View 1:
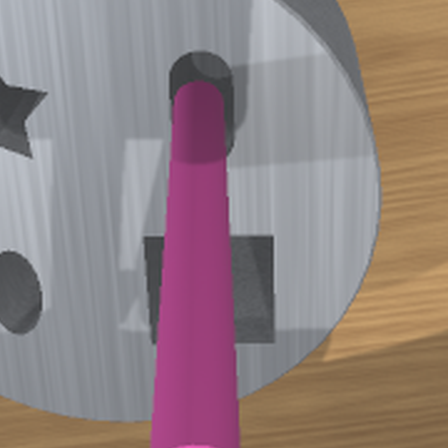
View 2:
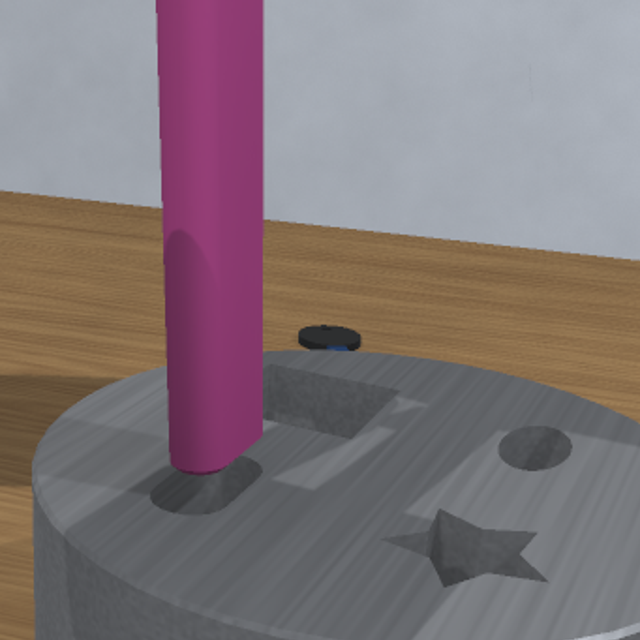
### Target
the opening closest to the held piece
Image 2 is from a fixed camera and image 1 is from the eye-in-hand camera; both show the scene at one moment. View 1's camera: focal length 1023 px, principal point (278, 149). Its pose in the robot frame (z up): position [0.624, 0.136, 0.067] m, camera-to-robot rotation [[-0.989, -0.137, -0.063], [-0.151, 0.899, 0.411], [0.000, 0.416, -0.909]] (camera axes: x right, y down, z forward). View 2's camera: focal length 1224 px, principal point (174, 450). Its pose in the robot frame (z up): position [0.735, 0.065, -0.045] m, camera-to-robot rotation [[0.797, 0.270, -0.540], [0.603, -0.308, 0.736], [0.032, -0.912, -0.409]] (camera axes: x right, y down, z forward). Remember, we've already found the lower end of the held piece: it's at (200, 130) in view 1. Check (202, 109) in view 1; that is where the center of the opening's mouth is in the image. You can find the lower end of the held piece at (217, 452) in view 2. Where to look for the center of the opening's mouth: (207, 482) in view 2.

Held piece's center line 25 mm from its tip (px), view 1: (199, 183)
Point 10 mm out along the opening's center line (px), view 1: (198, 128)
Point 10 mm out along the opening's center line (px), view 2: (209, 428)
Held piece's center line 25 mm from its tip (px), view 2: (215, 311)
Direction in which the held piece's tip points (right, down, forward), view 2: [0.03, 0.93, 0.38]
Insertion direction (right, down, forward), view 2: [-0.03, 0.91, 0.41]
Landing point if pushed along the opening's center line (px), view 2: (216, 476)
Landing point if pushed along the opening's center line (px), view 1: (201, 122)
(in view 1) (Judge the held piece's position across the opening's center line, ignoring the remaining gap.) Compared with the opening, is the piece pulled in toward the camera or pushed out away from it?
Pushed out
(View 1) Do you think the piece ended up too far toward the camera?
No
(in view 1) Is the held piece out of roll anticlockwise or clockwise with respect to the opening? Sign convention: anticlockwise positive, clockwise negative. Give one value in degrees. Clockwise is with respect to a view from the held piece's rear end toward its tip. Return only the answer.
0
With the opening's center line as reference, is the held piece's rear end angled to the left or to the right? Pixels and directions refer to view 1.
Right
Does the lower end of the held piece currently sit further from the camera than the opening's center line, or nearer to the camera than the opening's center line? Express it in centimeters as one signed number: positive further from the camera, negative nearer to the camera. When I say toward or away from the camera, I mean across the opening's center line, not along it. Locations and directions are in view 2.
0.25
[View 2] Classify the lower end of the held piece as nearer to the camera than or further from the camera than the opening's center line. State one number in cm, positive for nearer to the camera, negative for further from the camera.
-0.25
